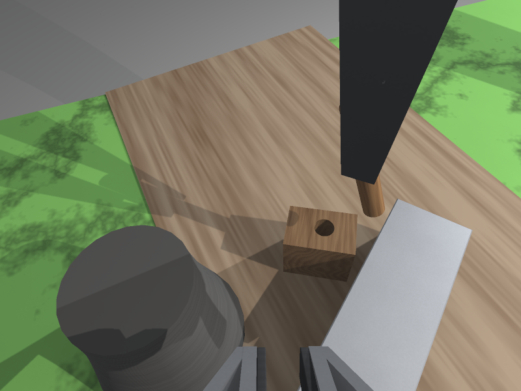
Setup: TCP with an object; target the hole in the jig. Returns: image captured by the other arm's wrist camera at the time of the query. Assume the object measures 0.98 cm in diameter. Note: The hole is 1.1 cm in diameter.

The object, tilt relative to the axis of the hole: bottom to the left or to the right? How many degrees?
right, 19°

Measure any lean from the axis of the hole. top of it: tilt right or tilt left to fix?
right

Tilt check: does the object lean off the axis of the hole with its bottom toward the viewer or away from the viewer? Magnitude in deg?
toward, 3°

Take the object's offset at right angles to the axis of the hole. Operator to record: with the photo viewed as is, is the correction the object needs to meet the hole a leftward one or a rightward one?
Leftward

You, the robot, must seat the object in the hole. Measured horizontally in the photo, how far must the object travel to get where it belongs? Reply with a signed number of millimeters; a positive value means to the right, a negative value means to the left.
-21.5 mm

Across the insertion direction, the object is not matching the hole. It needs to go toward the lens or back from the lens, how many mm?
Back from the lens, 3.3 mm.

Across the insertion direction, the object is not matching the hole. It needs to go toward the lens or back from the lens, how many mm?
Back from the lens, 3.3 mm.
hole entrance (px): (324, 227)
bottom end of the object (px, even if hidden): (374, 209)
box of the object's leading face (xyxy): [364, 202, 383, 217]
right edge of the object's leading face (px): (383, 210)
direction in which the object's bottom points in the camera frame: [0.34, 0.68, 0.65]
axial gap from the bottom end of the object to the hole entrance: 31.1 mm
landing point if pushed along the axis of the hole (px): (362, 243)
